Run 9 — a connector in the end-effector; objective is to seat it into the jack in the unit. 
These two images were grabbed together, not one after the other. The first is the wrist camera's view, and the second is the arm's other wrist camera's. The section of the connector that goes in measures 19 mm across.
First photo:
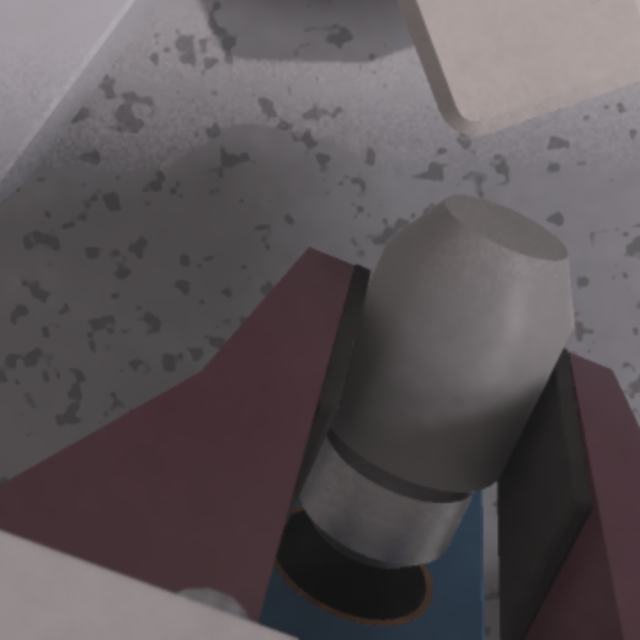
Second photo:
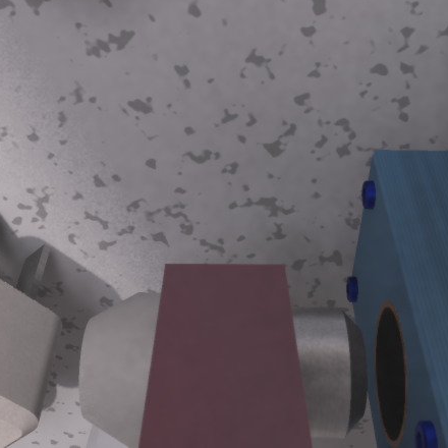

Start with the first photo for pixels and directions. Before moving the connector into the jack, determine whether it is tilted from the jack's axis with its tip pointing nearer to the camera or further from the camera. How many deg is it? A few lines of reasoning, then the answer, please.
If it were straight, the connector would be seen about 59° from end-on
It's seen about 59° from end-on
Its rear end leans 59 - 59 = 0°
Answer: 0°
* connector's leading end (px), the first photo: [365, 529]
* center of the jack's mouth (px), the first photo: [350, 562]
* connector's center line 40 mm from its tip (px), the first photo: [504, 231]
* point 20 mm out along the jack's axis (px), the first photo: [416, 419]
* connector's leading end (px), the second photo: [358, 371]
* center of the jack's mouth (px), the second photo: [389, 372]
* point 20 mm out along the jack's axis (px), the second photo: [256, 370]
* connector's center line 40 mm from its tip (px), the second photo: [92, 367]
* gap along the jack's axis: 4.6 mm
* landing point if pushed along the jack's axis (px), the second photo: [389, 372]
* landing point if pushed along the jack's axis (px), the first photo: [350, 562]
